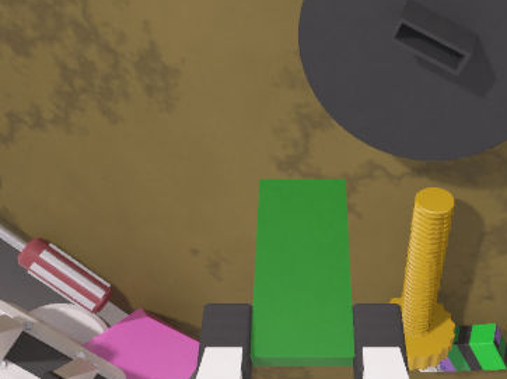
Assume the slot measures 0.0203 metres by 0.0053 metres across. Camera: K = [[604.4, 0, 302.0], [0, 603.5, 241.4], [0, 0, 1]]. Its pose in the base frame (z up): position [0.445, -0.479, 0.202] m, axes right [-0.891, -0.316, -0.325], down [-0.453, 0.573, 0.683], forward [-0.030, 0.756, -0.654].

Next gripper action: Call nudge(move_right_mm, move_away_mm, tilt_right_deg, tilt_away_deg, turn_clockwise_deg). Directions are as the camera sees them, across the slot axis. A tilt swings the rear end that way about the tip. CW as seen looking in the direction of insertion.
nudge(14.8, -10.7, -21, -4, 18)
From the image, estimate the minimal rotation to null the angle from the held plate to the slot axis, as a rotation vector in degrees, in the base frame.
[3, 21, 0]
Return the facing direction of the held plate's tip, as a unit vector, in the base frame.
[0.36, -0.05, -0.93]
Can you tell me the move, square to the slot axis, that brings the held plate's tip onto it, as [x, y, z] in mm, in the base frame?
[-14.1, -11.5, 0.0]
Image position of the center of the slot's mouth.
x=429, y=47
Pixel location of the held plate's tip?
x=302, y=184
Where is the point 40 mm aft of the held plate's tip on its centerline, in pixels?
x=302, y=342
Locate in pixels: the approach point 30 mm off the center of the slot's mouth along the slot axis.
x=407, y=102
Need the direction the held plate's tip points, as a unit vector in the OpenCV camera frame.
[0.00, -0.83, 0.56]
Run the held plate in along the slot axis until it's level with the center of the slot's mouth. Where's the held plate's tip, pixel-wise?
x=369, y=56
